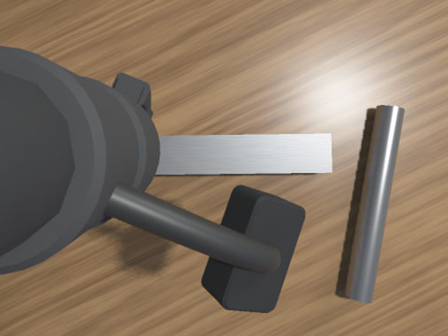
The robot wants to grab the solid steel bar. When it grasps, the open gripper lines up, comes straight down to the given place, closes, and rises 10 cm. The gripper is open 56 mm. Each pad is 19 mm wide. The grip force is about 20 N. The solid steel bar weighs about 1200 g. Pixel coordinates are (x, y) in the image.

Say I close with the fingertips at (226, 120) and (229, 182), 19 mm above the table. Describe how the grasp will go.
It's held firmly, and lifts cleanly.
